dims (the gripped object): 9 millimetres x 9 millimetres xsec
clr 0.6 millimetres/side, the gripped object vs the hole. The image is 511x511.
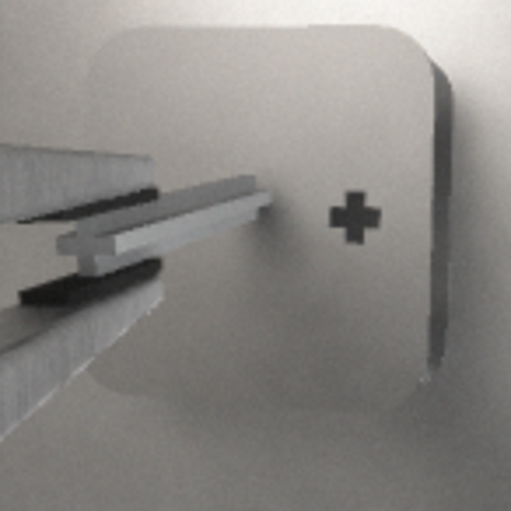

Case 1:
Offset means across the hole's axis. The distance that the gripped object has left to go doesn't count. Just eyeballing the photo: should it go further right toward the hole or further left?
It should go further right.
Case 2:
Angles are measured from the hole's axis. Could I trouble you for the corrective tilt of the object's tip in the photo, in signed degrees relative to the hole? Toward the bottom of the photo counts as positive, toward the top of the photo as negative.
+6°
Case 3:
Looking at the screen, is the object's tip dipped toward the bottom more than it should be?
No
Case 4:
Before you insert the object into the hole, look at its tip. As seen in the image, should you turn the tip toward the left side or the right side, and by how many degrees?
The left side, 2 degrees
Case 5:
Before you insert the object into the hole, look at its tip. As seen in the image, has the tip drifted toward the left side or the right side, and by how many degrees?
The right side, 2 degrees
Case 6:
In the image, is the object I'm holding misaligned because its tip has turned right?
Yes
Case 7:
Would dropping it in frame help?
Yes
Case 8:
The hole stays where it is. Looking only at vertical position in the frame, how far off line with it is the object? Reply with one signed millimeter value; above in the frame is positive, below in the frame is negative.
+4 mm
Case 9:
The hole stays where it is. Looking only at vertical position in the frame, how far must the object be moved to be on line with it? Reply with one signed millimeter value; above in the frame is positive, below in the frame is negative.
-4 mm
